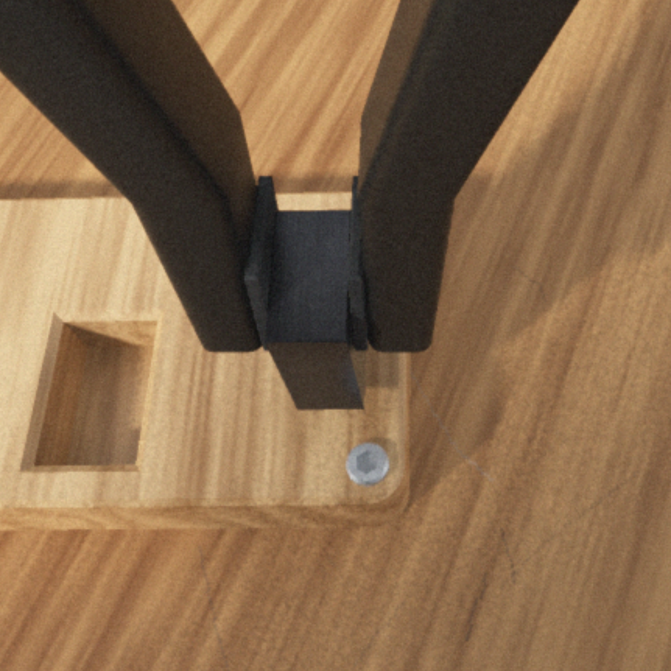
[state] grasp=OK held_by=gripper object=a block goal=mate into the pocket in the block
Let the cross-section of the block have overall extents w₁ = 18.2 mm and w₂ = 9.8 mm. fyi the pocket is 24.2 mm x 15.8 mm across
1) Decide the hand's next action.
Move the block 38.5 mm to the left and 2.7 mm toward the bottom of the picture. Then guide it straight in.
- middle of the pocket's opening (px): [95, 387]
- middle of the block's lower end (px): [333, 351]
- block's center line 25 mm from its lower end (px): [312, 281]
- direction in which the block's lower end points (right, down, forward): [0.03, 0.44, 0.90]
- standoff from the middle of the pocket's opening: 6.6 mm
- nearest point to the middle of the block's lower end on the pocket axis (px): [79, 372]
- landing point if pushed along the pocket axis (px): [338, 367]
